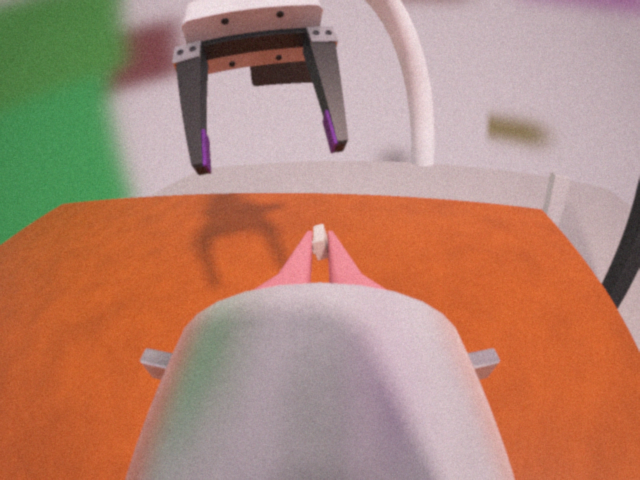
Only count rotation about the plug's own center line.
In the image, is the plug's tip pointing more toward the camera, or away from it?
Away

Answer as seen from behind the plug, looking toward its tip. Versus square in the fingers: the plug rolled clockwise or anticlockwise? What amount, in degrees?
Anticlockwise, 17°

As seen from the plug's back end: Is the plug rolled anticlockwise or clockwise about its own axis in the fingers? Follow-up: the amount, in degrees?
Anticlockwise, 17°

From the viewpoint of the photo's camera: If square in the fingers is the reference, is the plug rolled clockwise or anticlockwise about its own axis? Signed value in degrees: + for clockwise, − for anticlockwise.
-17

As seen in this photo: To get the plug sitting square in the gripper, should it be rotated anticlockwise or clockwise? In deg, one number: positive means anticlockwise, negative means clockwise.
-17
